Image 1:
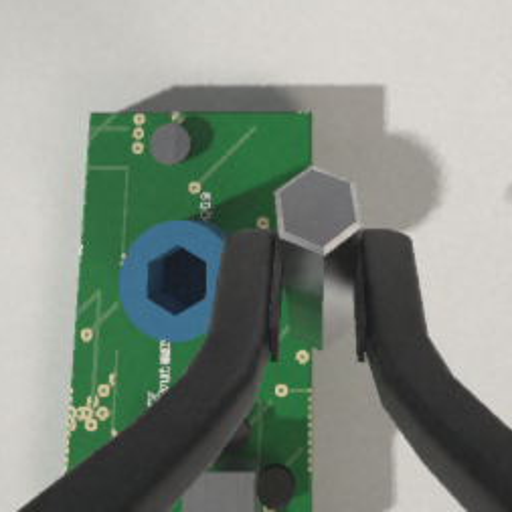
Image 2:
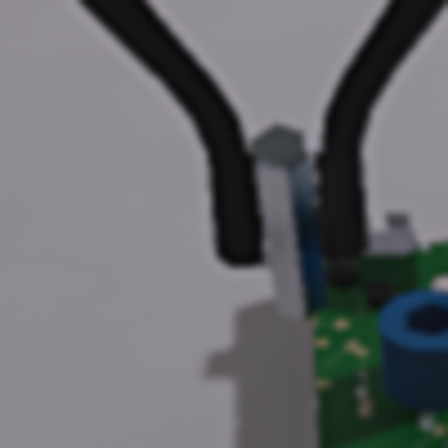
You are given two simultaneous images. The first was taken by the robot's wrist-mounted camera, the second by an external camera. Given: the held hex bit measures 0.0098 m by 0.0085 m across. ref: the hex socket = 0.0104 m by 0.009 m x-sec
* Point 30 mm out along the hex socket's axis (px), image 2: (424,167)
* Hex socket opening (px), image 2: (432,319)
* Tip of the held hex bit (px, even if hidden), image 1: (317,317)
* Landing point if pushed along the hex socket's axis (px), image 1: (317,315)
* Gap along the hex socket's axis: 2.2 mm
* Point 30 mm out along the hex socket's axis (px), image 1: (127,300)

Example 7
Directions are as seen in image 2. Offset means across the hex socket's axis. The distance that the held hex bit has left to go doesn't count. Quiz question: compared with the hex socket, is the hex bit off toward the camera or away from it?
Away from it

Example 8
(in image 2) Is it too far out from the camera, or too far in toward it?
Too far out from the camera, 5.1 mm.
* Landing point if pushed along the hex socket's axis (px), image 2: (301,309)
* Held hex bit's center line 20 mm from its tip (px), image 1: (317,274)
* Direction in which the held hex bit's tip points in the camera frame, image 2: [-0.11, 0.51, 0.85]
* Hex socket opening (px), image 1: (176,280)
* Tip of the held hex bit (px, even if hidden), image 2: (300,298)

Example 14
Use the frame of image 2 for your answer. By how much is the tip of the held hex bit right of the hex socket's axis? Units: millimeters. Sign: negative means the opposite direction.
-21.4

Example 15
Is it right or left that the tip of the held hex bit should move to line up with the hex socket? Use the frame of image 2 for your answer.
Right

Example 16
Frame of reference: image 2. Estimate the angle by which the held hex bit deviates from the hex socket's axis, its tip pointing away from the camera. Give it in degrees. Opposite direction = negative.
+21

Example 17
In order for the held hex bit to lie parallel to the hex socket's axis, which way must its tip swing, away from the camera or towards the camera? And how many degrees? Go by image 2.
21 deg towards

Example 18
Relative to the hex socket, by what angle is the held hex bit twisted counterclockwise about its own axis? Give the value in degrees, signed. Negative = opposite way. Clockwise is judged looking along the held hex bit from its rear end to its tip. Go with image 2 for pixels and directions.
+8

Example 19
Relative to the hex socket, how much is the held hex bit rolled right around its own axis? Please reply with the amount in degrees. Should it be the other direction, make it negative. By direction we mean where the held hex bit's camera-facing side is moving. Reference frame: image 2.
+8
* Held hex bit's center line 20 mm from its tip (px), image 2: (291,229)
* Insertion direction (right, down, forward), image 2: [-0.06, 0.79, 0.62]

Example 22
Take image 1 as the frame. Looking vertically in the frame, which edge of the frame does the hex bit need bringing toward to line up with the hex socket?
The top edge
